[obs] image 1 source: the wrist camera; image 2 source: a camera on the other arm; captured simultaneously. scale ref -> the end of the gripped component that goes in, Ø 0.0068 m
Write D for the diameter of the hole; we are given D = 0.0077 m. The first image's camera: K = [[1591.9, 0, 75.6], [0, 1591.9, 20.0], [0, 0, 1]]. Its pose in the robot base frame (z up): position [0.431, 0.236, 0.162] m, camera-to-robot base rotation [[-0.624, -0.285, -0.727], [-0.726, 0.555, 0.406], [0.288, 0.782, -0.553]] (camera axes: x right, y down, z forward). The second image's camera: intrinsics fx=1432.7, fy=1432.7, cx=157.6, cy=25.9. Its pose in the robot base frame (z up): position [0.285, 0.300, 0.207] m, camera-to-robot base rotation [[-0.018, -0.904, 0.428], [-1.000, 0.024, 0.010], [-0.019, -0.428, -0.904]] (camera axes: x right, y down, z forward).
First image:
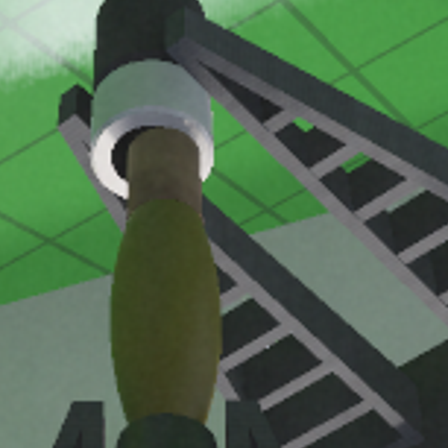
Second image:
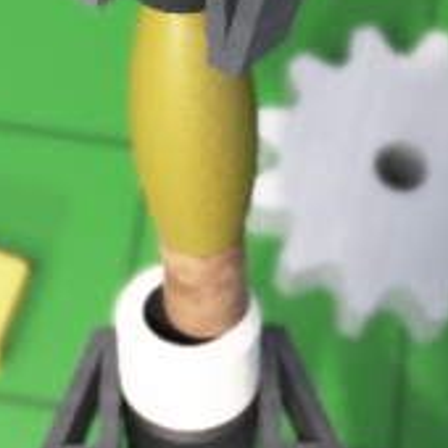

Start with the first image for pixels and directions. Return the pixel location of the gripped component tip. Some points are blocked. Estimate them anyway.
(163, 153)
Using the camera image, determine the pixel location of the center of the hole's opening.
(151, 157)
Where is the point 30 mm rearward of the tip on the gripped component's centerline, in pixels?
(166, 410)
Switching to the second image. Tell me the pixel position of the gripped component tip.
(207, 305)
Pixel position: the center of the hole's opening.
(188, 310)
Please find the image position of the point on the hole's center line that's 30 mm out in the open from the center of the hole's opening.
(183, 13)
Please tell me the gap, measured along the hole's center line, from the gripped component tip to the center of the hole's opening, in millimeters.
1 mm
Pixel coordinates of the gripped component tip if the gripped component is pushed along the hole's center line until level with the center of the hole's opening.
(207, 310)
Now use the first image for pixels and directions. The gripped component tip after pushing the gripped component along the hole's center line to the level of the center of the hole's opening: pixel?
(163, 149)
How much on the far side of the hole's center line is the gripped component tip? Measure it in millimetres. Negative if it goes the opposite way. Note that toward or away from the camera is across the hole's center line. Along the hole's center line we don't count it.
-1
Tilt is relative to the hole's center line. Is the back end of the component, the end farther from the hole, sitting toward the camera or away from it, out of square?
Away from it
